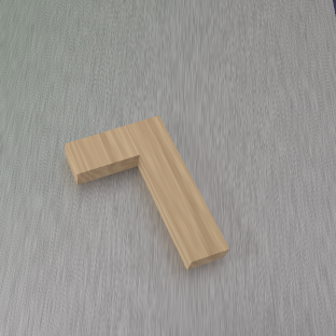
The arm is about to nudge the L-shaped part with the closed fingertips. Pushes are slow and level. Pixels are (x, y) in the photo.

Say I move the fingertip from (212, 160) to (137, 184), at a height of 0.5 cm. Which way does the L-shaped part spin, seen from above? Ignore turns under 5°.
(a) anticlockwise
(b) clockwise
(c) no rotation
c

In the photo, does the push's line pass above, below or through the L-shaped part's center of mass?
Through it

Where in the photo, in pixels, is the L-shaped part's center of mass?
(150, 178)

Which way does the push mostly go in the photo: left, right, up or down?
left
